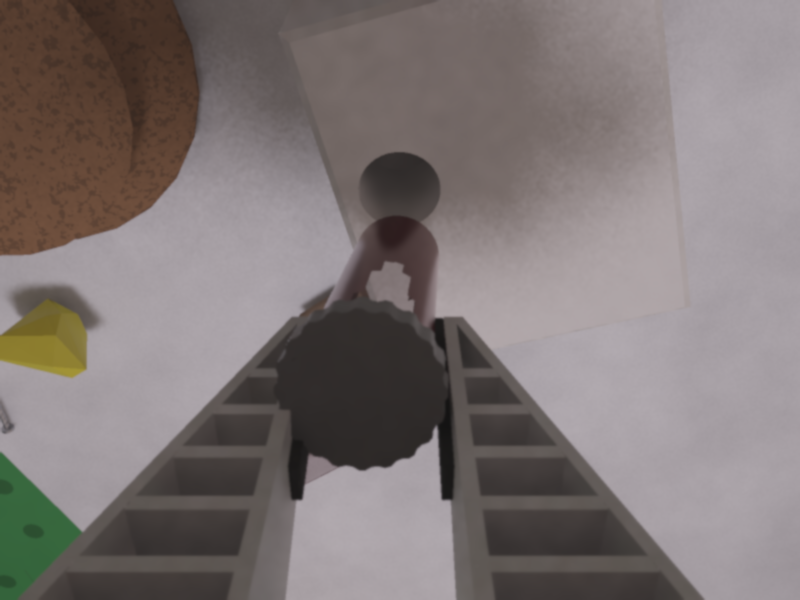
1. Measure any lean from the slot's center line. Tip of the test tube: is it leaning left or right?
Right.
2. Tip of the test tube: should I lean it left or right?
Left.
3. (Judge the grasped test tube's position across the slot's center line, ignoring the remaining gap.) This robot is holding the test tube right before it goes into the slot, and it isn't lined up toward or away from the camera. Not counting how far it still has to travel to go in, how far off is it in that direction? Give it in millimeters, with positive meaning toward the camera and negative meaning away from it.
-6 mm
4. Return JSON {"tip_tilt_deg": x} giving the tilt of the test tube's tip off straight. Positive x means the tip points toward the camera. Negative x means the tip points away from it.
{"tip_tilt_deg": -16}
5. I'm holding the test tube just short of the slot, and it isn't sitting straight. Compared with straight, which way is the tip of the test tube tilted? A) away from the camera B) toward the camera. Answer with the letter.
A
